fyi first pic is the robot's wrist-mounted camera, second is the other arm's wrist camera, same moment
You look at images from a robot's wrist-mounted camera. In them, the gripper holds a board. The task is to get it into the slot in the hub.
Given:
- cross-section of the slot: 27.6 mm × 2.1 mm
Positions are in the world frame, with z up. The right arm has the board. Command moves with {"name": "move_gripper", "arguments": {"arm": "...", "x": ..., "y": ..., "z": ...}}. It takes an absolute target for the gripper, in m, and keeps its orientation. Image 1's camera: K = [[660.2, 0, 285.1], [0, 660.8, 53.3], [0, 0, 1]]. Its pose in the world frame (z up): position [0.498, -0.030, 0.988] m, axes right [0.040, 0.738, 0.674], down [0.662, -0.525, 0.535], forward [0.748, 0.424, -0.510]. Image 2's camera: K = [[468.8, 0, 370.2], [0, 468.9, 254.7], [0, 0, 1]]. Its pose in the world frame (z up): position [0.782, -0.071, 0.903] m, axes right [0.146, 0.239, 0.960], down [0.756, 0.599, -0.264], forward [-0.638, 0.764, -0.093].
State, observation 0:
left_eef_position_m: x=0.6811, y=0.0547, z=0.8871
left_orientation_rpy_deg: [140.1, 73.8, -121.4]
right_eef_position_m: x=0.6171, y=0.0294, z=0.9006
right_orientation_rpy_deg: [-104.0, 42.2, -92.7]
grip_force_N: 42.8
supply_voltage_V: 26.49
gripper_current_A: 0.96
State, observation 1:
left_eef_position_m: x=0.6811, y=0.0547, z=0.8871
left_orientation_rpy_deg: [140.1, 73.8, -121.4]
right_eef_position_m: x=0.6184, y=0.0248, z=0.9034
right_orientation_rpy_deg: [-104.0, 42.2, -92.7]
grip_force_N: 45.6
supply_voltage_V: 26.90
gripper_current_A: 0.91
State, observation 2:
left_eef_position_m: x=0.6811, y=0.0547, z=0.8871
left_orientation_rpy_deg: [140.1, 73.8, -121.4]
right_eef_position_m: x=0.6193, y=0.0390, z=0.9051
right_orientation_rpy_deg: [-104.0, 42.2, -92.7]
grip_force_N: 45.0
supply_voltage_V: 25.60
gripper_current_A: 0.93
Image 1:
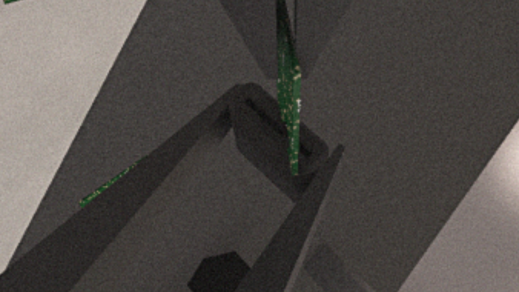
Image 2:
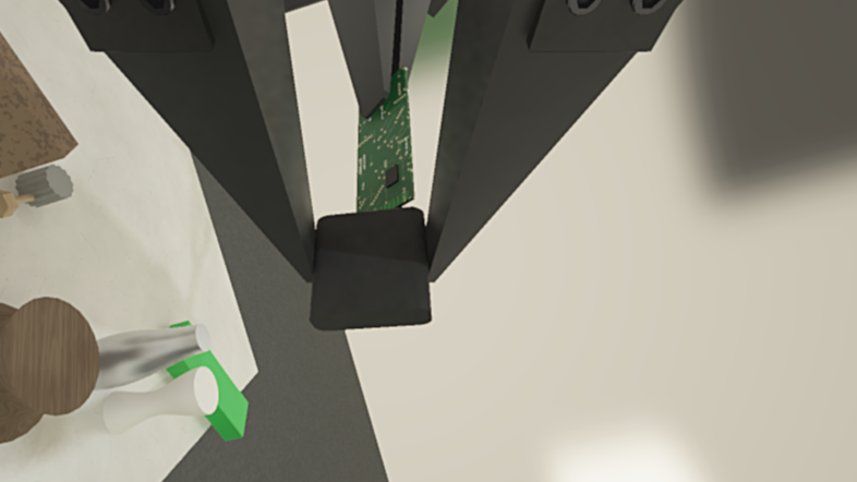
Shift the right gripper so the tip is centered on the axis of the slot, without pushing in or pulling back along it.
{"name": "move_gripper", "arguments": {"arm": "right", "x": 0.6186, "y": 0.0386, "z": 0.9008}}
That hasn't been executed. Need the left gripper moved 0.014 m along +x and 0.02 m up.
{"name": "move_gripper", "arguments": {"arm": "left", "x": 0.6951, "y": 0.0547, "z": 0.9071}}
